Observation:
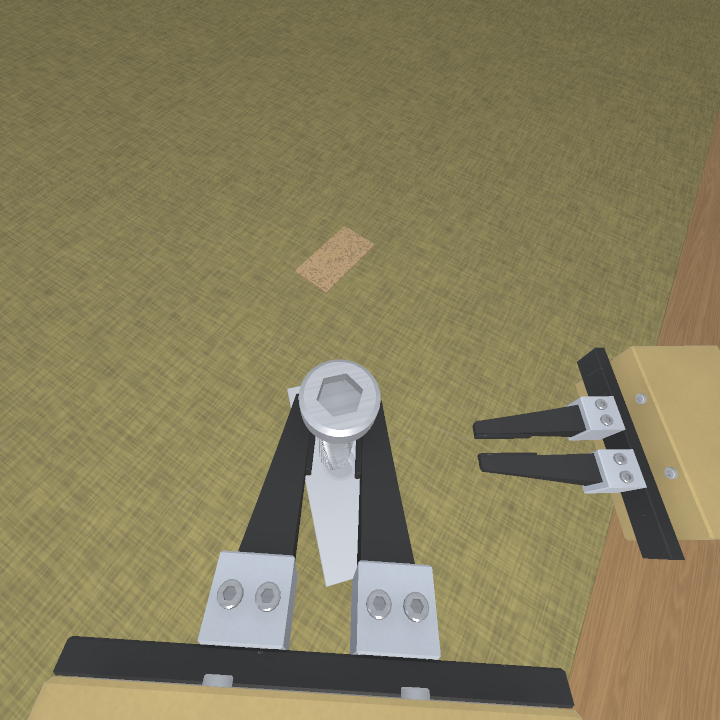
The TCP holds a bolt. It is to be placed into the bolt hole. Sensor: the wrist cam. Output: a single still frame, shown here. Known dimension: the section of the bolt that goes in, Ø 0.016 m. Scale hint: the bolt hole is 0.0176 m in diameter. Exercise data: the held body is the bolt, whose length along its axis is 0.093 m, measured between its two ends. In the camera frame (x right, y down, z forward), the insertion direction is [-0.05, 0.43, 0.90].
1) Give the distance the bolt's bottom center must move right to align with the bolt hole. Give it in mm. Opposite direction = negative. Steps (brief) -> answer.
Bottom at (334, 455), bolt hole at (340, 461)
Gap along the axis ≈ 20.6 mm
Pushed straight in, it lands at (333, 462)
Its miss has a component of 6.6 px left
Scale that way ≈ 1.72 px/mm
Offset = 6.6 / 1.72 = 3.8 mm
Answer: 3.8
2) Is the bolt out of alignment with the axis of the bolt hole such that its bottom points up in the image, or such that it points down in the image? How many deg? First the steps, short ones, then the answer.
Bottom at (334, 455)
50 mm back along its center line: (336, 431)
If it were straight, that would be at (336, 430)
The difference has a component of 0.2 px down in the image
At about 2.43 px/mm, that's 0.2 / 2.43 = 0.1 mm
Its tail end leans asin(0.1 / 50) = 0° that way
Answer: 0°
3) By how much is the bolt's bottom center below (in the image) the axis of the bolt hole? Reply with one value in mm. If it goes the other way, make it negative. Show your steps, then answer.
Bottom at (334, 455), bolt hole at (340, 461)
Gap along the axis ≈ 20.6 mm
Pushed straight in, it lands at (333, 462)
Its miss has a component of 0.2 px down in the image
Scale that way ≈ 1.76 px/mm
Offset = 0.2 / 1.76 = 0.1 mm
Answer: 0.1
